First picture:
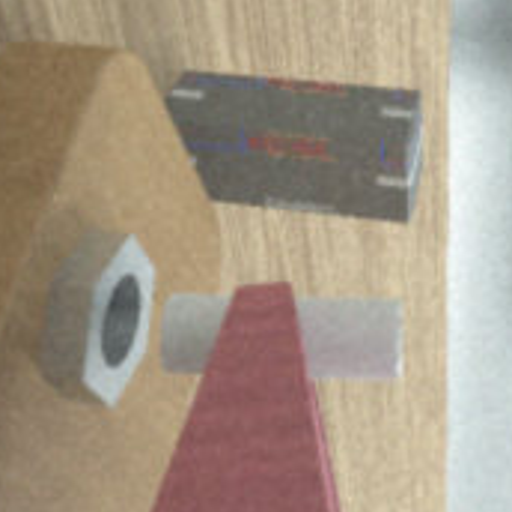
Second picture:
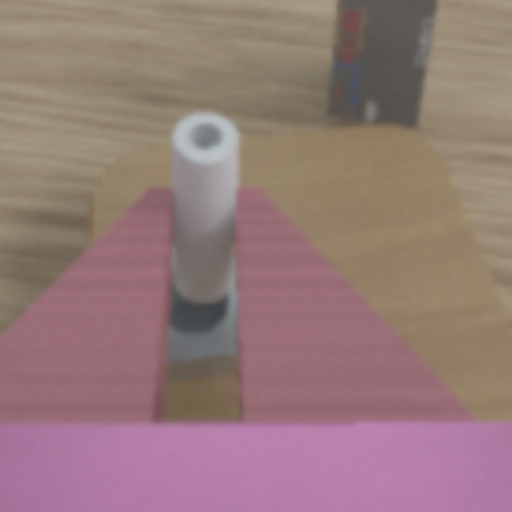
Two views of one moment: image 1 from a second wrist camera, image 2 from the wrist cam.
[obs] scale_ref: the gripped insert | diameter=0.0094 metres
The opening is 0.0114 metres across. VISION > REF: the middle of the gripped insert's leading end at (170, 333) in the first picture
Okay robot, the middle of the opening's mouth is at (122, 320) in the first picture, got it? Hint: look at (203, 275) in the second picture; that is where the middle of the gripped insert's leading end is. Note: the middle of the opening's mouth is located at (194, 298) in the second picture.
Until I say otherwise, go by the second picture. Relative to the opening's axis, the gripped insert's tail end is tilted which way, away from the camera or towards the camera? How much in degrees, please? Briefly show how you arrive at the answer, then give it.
Leading end at (203, 275)
20 mm back along its center line: (204, 179)
If it were straight, that would be at (201, 193)
The difference has a component of 15.2 px away from the camera
At about 6.07 px/mm, that's 15.2 / 6.07 = 2.5 mm
Its tail end leans asin(2.5 / 20) = 7° that way, so its leading end points towards the camera
Final answer: Away, 7 degrees
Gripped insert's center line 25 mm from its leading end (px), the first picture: (373, 338)
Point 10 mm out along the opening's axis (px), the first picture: (198, 331)
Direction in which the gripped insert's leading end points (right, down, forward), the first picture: [-0.99, 0.00, 0.10]
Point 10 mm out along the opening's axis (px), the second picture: (193, 260)
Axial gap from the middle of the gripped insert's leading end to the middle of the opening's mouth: 6.1 mm
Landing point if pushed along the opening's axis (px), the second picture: (203, 298)
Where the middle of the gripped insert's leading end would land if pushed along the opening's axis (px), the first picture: (125, 326)
